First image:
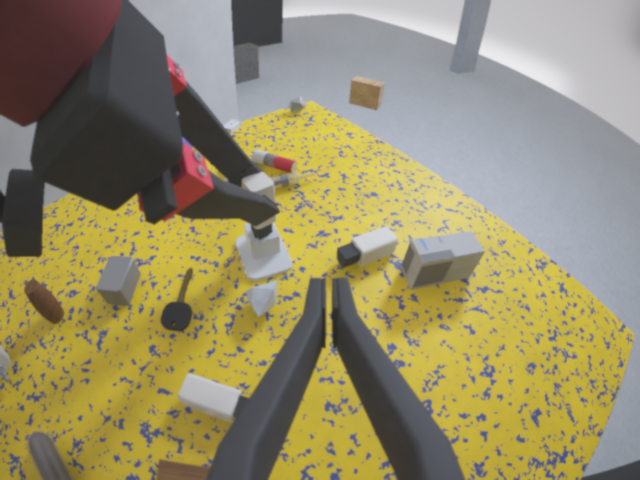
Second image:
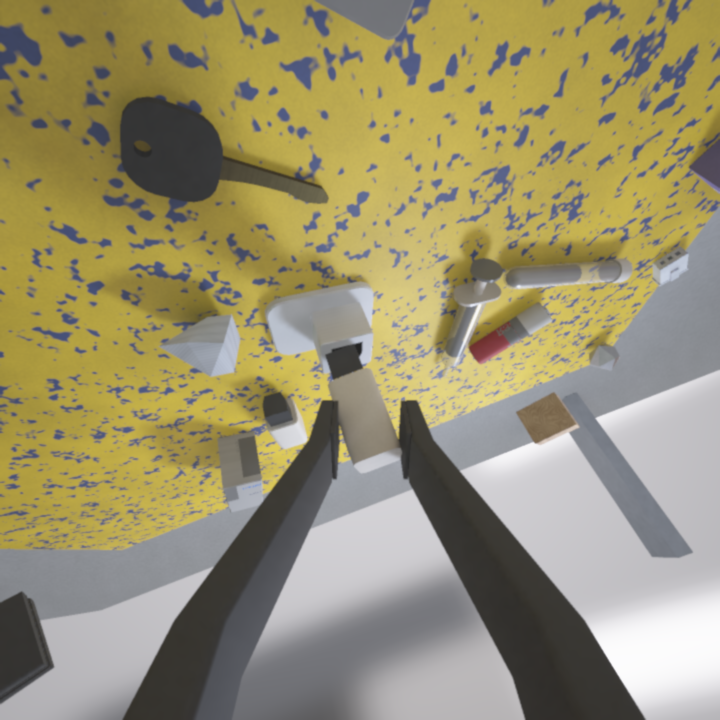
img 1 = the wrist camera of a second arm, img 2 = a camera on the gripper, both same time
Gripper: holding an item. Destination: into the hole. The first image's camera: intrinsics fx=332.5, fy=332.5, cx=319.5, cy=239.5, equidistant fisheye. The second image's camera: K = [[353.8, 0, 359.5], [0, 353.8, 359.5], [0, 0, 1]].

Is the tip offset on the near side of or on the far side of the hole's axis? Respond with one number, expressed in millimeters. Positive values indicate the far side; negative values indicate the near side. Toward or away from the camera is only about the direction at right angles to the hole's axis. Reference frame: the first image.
-1.9

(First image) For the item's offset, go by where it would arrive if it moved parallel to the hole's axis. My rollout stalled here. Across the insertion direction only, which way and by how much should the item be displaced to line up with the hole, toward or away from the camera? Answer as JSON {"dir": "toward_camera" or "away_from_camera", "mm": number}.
{"dir": "away_from_camera", "mm": 1.9}

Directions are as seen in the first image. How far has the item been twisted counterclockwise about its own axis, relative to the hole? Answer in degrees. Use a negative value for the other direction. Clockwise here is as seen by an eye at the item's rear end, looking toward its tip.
13

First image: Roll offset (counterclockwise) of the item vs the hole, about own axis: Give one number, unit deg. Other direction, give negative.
13

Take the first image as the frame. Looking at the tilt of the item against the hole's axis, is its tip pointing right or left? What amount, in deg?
0°

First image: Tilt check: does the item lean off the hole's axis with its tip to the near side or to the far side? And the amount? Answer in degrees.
0°

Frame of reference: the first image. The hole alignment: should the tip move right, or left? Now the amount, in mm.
left, 0.8 mm

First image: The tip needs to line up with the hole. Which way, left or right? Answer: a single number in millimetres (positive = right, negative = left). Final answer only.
-0.8

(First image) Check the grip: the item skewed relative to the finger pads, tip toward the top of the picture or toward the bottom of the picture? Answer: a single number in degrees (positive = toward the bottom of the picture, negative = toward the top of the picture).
18
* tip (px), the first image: (262, 231)
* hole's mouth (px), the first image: (261, 230)
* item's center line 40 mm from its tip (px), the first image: (258, 192)
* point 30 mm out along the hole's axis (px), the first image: (258, 201)
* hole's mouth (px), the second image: (347, 354)
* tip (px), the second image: (342, 356)
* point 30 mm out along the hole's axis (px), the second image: (368, 413)
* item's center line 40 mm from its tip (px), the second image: (371, 438)
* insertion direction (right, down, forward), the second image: [-0.30, -0.80, 0.52]
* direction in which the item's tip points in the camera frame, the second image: [-0.30, -0.80, 0.52]
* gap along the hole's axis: 0.1 mm
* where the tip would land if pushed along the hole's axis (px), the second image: (342, 356)
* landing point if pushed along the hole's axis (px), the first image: (262, 231)

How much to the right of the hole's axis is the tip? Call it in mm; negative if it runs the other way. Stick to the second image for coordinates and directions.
-2.1

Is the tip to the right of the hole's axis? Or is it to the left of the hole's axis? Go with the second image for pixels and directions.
left
